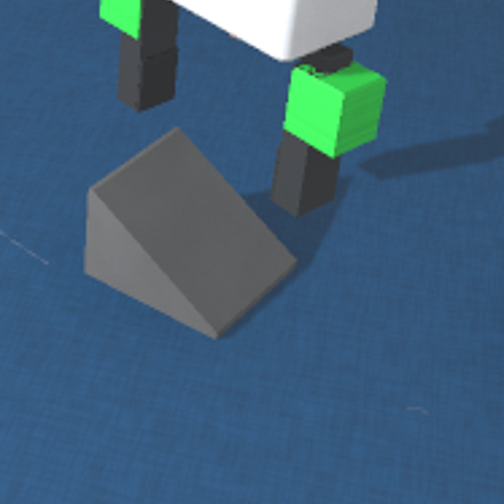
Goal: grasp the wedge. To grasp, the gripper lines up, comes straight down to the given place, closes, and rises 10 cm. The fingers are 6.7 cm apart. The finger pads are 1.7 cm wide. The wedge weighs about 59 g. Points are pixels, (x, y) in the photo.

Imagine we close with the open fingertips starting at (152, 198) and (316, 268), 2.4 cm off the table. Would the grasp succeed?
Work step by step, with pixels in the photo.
Way in: a finger hits the wedge at (134, 162).
Answer: No
